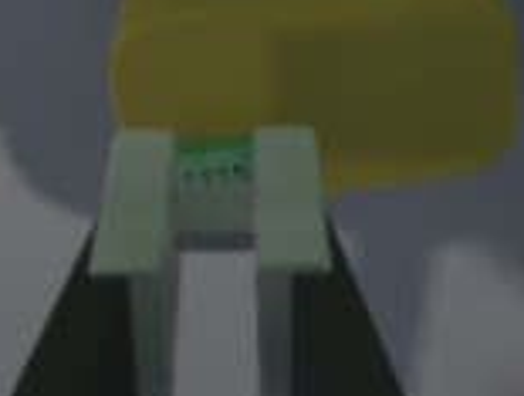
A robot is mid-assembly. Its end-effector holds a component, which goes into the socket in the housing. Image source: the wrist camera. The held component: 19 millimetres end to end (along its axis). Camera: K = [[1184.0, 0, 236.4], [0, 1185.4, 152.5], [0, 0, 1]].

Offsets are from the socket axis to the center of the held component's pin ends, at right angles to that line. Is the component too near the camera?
Yes
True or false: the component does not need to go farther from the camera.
False
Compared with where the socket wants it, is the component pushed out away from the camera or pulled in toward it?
Pulled in
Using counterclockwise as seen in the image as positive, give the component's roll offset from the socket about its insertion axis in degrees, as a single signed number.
-7
